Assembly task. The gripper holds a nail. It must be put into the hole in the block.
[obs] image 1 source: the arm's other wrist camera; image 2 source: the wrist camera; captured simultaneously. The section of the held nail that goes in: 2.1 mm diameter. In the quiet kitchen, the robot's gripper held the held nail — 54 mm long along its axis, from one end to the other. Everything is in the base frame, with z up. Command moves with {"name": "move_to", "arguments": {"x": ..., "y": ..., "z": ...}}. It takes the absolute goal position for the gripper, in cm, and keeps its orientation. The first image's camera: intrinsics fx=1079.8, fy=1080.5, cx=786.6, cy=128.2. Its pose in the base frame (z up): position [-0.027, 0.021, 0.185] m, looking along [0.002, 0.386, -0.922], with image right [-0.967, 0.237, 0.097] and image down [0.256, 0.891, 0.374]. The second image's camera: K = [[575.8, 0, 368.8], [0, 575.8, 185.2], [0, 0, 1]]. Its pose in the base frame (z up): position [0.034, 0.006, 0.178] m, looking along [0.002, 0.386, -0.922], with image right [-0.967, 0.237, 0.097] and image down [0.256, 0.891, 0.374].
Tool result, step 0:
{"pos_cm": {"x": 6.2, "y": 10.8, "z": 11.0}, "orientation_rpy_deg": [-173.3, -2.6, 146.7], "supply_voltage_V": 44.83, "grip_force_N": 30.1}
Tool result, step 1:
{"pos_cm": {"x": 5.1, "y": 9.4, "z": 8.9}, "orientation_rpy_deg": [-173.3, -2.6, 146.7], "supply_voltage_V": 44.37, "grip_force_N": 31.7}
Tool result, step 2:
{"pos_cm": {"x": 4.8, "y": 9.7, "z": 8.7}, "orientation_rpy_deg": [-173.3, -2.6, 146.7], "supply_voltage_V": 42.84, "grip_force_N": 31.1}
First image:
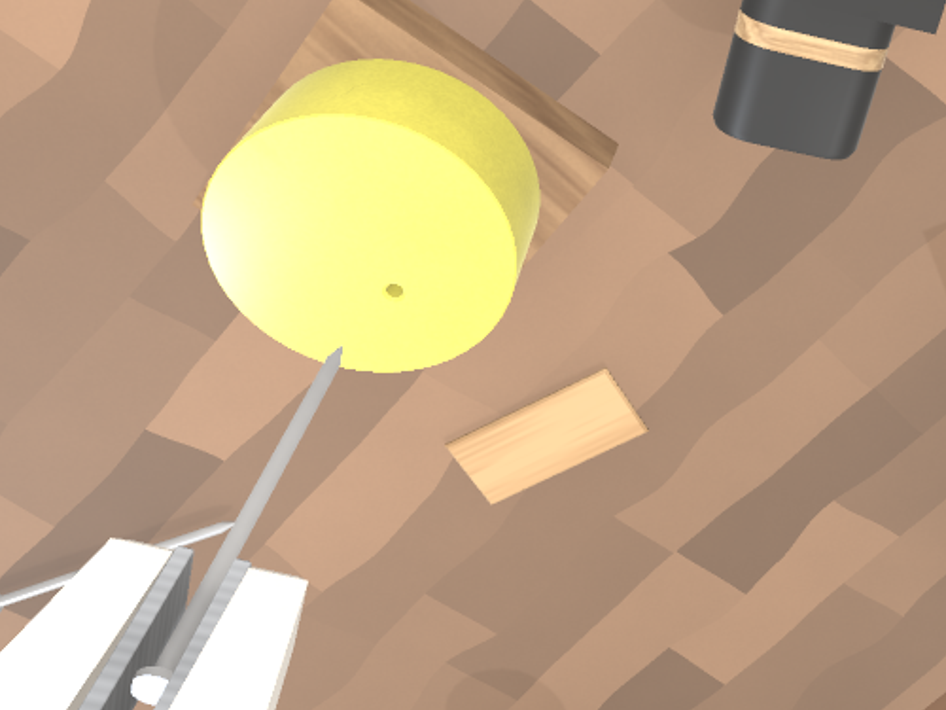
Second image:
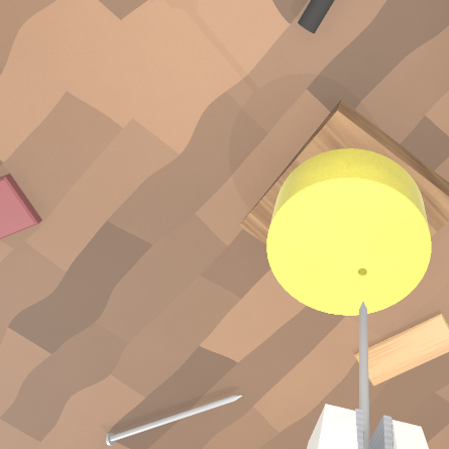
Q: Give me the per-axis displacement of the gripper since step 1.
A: {"x": -0.3, "y": 0.3, "z": -0.2}

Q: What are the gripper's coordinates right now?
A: {"x": 4.8, "y": 9.7, "z": 8.7}

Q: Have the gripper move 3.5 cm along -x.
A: {"name": "move_to", "arguments": {"x": 1.3, "y": 9.7, "z": 8.7}}

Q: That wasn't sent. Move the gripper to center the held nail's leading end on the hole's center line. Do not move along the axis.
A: {"name": "move_to", "arguments": {"x": 4.9, "y": 10.3, "z": 8.6}}
